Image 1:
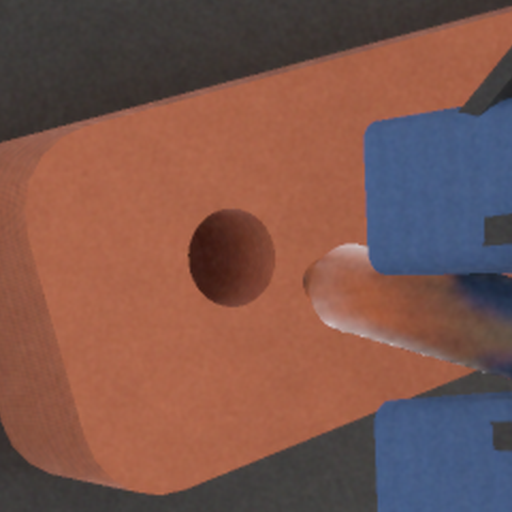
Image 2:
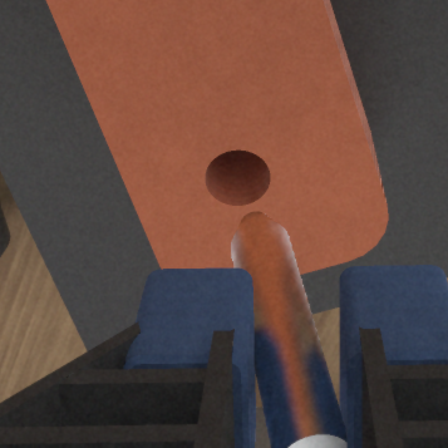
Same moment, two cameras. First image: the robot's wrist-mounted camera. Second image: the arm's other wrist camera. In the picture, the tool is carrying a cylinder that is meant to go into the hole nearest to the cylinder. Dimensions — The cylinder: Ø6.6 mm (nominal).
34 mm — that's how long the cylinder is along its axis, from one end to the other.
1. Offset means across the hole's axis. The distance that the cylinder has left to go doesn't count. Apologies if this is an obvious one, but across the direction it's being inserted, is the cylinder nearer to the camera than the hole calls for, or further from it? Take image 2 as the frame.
nearer
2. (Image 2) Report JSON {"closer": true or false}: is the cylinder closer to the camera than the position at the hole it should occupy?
{"closer": true}
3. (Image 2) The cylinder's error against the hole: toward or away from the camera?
Toward
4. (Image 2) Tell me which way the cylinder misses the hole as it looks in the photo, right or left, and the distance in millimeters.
Right, 1.9 millimeters
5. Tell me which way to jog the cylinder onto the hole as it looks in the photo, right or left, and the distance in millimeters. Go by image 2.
Left, 1.9 millimeters
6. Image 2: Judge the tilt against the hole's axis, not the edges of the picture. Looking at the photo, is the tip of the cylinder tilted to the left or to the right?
To the left.
